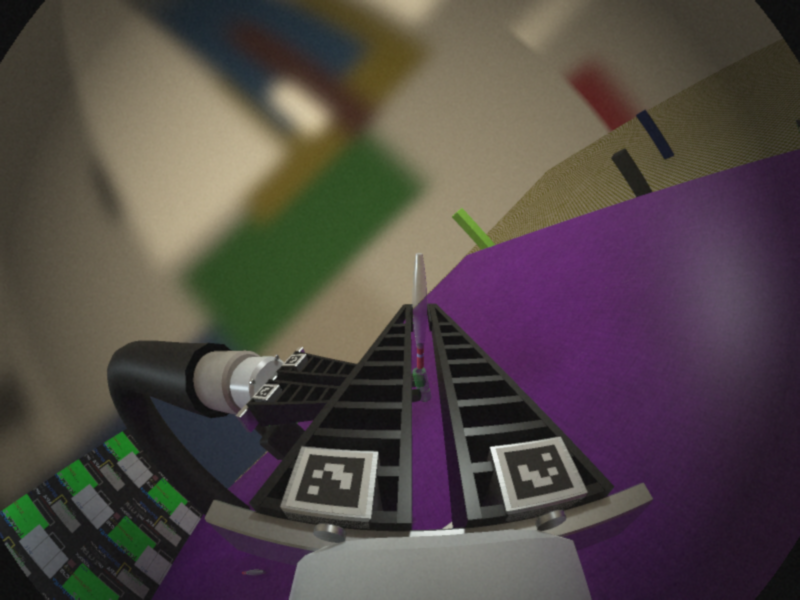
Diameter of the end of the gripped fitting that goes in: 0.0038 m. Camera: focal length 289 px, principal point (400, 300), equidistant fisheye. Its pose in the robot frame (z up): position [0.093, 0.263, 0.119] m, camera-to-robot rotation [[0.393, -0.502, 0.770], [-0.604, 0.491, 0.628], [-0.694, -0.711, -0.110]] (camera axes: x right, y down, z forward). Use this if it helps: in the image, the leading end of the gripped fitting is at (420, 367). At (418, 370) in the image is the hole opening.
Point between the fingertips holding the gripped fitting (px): (419, 308)
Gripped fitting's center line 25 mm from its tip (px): (420, 329)
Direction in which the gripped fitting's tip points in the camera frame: [0.04, 0.93, 0.36]
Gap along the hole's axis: 2.2 mm
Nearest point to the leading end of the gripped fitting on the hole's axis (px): (418, 367)
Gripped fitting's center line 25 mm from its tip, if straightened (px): (411, 330)
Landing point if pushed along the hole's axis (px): (421, 370)
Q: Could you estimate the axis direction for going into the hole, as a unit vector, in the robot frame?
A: [-0.08, 0.55, -0.83]
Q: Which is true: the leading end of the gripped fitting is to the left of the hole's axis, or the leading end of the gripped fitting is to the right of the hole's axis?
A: Right
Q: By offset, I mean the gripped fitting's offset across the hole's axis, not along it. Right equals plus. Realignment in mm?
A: -1.3 mm
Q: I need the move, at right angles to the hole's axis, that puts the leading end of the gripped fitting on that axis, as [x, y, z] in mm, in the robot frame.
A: [-0.3, 1.1, 0.8]
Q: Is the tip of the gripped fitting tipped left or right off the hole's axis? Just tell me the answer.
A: Left
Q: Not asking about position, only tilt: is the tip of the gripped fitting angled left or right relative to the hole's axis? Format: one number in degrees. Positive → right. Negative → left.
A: -11
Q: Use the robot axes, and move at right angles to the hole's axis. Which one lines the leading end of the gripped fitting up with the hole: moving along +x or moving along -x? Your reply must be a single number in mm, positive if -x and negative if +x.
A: 0.3
